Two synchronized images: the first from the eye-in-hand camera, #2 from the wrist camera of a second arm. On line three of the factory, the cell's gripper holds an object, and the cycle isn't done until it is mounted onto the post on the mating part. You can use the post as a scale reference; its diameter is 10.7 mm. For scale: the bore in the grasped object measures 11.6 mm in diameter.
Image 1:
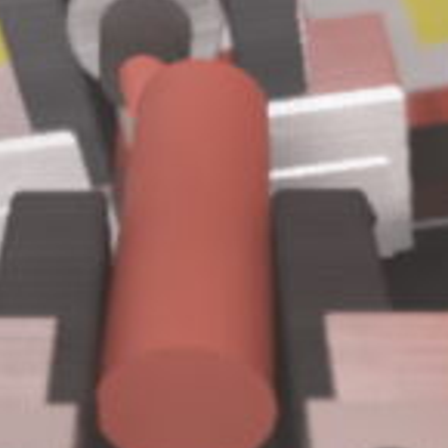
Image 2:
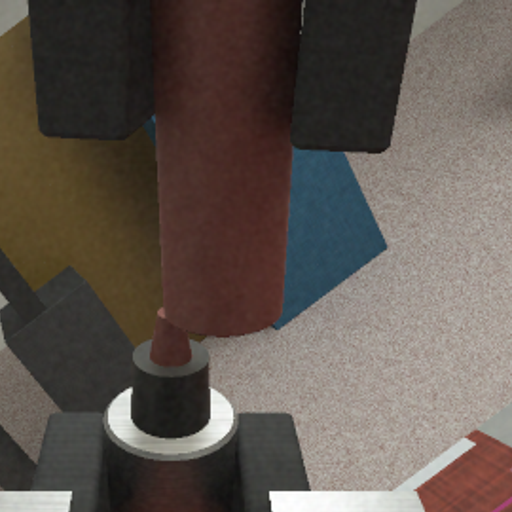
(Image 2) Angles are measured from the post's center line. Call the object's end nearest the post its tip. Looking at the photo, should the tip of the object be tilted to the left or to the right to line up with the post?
To the left.
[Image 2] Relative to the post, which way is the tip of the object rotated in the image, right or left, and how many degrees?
Right, 2 degrees
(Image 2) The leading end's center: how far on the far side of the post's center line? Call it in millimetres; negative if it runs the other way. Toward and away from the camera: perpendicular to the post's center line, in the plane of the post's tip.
-1.0
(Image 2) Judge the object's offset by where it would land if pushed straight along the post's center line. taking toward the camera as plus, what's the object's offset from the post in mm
+1.0 mm
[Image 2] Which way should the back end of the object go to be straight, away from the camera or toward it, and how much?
Toward the camera, 3 degrees.
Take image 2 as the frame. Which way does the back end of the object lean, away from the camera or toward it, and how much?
Away from the camera, 3 degrees.
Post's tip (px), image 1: (142, 109)
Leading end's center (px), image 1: (202, 115)
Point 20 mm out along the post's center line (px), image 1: (137, 238)
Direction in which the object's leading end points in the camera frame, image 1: [0.00, -0.65, 0.76]
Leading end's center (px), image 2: (222, 311)
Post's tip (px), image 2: (170, 312)
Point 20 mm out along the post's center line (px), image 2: (171, 134)
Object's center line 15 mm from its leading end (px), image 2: (224, 178)
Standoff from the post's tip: 0.8 mm
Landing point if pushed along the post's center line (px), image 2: (222, 317)
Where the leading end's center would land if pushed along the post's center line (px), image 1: (202, 111)
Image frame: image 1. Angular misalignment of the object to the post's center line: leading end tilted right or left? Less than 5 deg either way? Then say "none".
none
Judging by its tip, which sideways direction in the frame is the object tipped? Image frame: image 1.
Right
